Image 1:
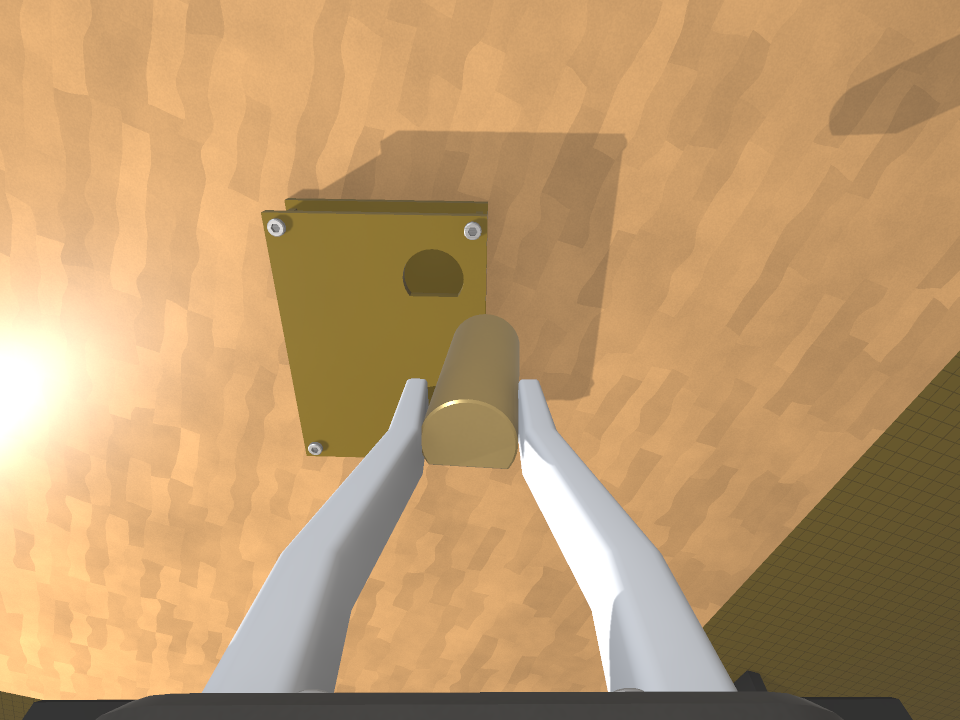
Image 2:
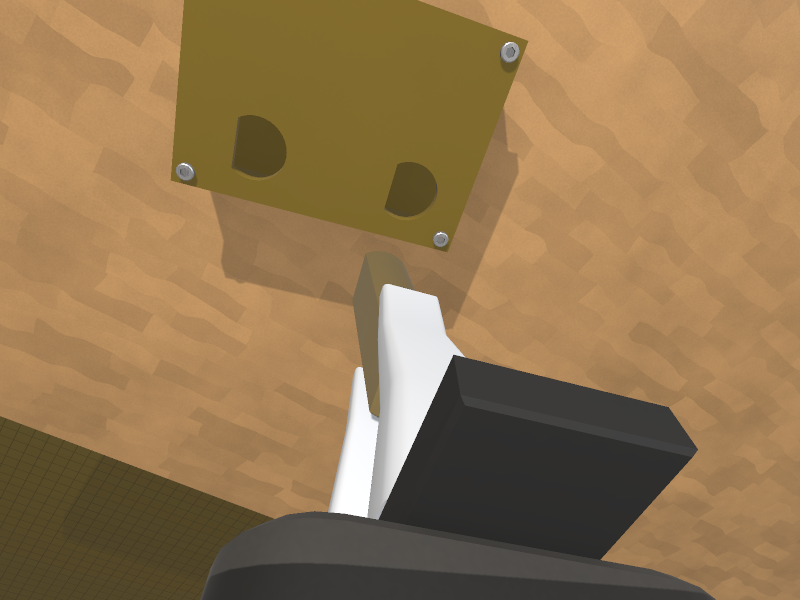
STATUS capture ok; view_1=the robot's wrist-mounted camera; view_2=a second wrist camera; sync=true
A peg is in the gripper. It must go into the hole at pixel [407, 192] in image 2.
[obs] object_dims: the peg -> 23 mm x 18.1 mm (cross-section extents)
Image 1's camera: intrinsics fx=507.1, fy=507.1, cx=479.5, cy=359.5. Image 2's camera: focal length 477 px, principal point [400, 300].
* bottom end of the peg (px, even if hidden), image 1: [485, 345]
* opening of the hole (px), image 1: [433, 279]
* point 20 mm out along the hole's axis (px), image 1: [427, 296]
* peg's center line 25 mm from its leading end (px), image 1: [480, 376]
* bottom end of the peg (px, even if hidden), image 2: [376, 280]
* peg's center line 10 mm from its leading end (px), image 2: [379, 292]
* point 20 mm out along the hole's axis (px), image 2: [412, 207]
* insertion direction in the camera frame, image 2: [-0.07, -0.50, 0.86]
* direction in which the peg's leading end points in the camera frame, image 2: [-0.16, -0.47, 0.87]
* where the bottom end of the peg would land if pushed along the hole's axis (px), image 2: [374, 234]
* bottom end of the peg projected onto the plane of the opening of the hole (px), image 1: [487, 299]
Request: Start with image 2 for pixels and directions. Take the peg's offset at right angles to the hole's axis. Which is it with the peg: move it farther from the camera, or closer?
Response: Move it closer to the camera, 16.9 mm.
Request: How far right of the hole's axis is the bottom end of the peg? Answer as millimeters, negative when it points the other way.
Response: -16.9
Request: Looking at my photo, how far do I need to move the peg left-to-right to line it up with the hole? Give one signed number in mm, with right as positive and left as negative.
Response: +16.9 mm
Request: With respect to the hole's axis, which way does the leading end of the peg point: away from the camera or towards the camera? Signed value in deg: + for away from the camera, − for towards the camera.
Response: 1
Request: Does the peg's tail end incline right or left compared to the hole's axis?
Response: right
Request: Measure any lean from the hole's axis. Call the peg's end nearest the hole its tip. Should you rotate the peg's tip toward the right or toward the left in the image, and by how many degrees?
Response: Toward the right, 6°
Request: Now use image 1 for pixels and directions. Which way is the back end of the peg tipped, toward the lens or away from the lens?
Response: Toward the lens
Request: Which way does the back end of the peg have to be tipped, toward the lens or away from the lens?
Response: Away from the lens
